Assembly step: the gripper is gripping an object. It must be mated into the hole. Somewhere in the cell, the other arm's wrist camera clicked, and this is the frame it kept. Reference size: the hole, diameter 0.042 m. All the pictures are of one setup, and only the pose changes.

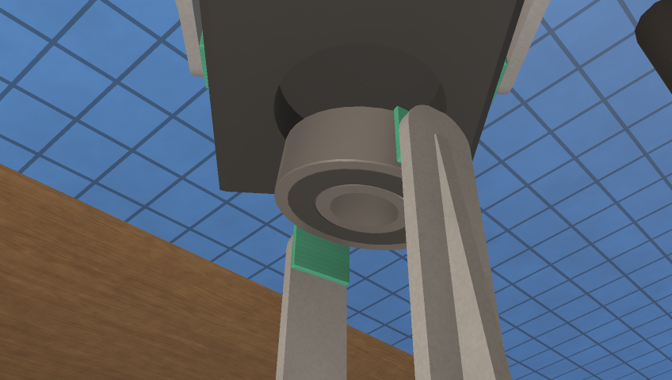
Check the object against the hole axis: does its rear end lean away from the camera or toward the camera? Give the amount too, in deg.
away, 10°
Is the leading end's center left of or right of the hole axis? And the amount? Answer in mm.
right, 3 mm
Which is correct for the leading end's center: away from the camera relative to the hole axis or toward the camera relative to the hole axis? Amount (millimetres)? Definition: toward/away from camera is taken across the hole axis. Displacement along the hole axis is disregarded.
away, 3 mm

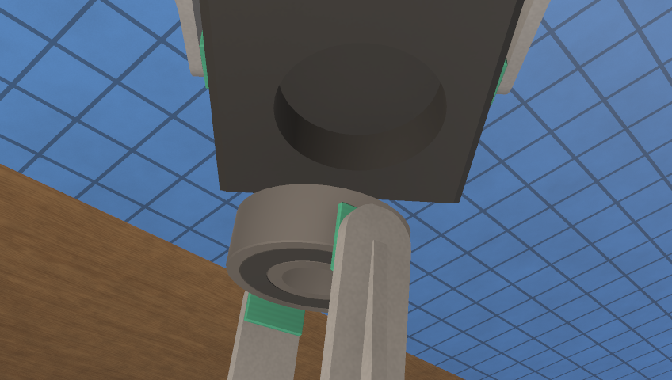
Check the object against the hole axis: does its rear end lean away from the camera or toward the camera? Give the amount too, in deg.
away, 10°
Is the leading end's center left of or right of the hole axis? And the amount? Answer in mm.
left, 8 mm
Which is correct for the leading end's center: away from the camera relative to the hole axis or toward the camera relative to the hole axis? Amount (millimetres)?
away, 14 mm

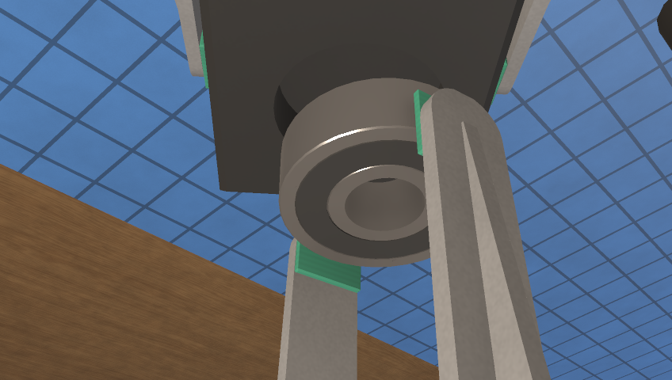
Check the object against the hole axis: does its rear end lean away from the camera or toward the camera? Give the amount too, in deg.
toward, 2°
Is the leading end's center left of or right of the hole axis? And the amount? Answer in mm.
right, 4 mm
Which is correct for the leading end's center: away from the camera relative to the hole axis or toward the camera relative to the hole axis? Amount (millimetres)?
toward, 11 mm

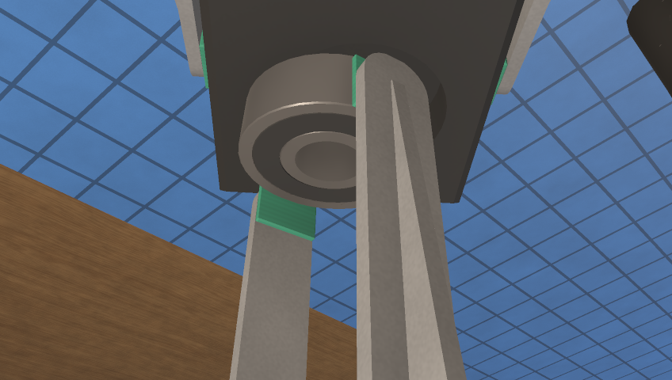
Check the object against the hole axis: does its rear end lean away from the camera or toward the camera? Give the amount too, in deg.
away, 8°
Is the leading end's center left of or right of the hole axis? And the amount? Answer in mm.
left, 6 mm
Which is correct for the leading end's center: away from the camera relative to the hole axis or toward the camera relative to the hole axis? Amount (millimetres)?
toward, 3 mm

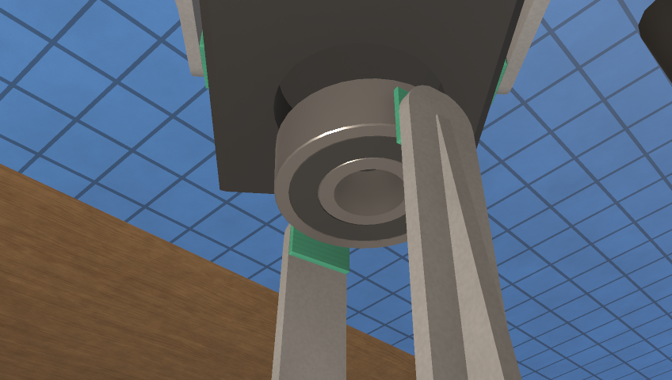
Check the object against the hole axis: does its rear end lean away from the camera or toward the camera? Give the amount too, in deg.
0°
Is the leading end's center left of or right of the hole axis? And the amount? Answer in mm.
right, 1 mm
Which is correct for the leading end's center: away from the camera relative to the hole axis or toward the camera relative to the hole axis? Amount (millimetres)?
toward, 2 mm

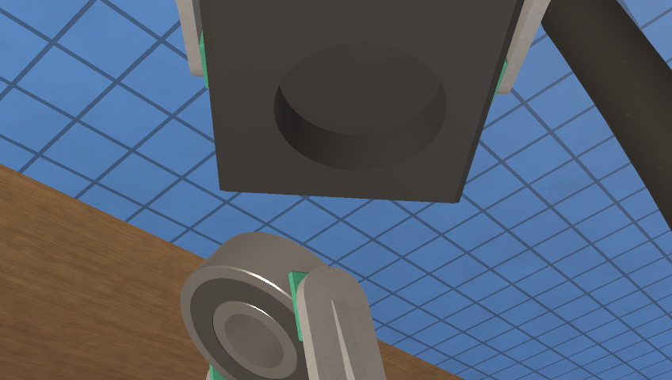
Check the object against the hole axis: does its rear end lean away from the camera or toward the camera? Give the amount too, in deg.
toward, 15°
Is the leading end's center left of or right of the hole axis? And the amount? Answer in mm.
left, 16 mm
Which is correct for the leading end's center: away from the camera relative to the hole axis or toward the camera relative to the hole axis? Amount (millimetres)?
away, 28 mm
